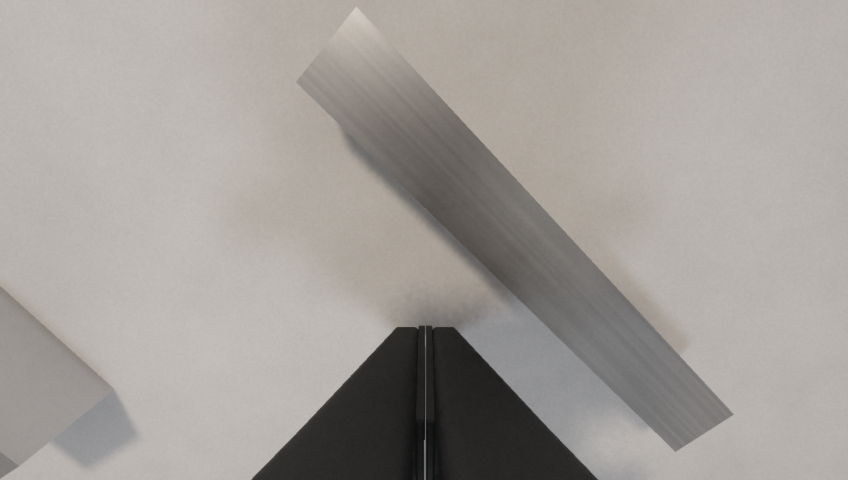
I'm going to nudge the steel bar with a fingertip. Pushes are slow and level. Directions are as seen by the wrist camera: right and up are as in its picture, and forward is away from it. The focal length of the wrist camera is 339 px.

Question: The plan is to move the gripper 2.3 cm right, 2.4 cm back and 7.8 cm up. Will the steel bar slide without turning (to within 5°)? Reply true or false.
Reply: false
